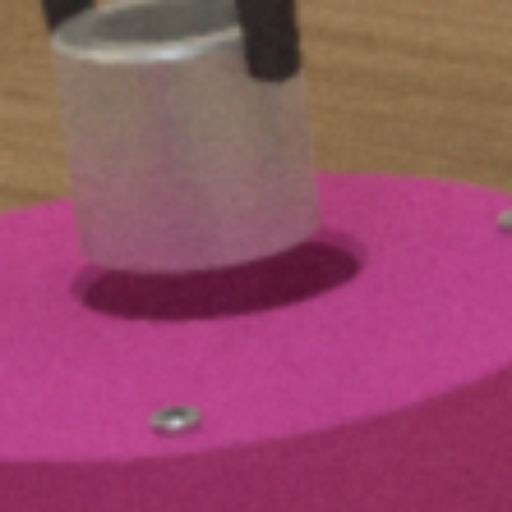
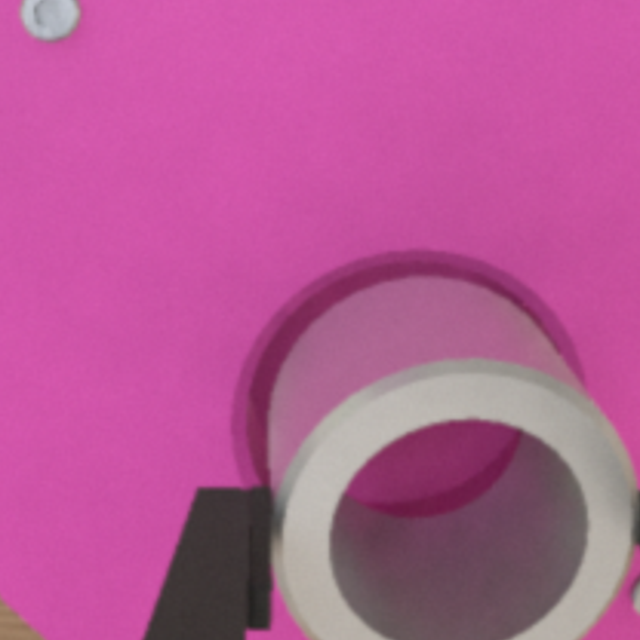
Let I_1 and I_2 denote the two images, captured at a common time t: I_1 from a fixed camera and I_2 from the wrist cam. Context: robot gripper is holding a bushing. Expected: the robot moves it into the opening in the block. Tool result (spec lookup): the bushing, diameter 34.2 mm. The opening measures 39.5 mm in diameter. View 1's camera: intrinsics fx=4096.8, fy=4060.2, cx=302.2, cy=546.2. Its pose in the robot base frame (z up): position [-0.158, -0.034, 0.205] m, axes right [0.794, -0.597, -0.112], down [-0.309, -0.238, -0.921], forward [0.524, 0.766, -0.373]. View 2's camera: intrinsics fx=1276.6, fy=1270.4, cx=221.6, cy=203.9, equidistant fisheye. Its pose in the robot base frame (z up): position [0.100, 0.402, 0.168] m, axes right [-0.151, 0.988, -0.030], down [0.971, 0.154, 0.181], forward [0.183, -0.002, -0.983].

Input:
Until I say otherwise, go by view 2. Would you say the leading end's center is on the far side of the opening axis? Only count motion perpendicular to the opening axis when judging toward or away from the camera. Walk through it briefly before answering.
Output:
View 2: leading end at [420, 423], opening at [412, 425]
View 1: leading end at [200, 232], opening at [219, 270]
Let g be the gap along the axis, d the offset away from view 2's camera, and s the offset to the right in view 2
s ≈ 1.0 mm
In view 2 it looks 0.0 mm out along the axis: 0.37 g + 0.93 d - 0.01 s = 0.0
In view 1 it looks 5.7 mm out along the axis: 0.95 g + 0.27 d + 0.14 s = 5.7
Solving: g = 6.6 mm, d = -2.6 mm
Answer: no
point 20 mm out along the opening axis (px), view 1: [202, 136]
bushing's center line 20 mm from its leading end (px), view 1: [182, 96]
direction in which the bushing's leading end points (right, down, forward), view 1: [0.11, 0.92, 0.37]
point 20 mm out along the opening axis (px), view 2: [433, 491]
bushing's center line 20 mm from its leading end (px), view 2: [444, 492]
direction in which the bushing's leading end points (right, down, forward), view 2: [0.03, -0.18, 0.98]
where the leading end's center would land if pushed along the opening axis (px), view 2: [413, 403]
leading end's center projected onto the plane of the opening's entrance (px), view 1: [205, 276]
